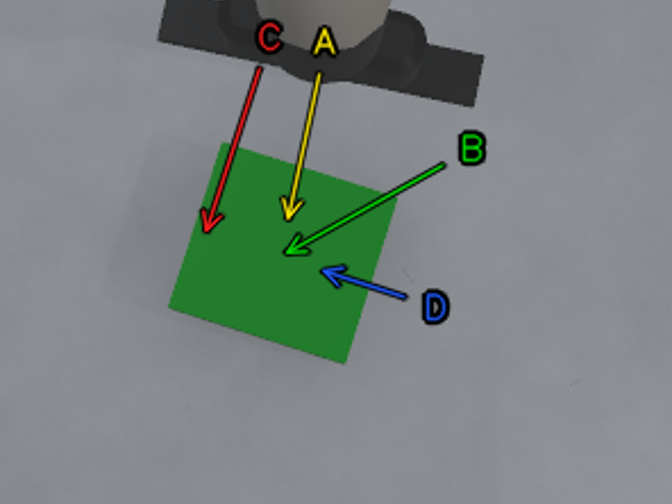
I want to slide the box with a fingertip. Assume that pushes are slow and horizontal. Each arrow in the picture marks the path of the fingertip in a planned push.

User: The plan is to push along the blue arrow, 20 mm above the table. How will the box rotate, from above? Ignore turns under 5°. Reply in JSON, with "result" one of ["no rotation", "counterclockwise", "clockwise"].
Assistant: {"result": "no rotation"}
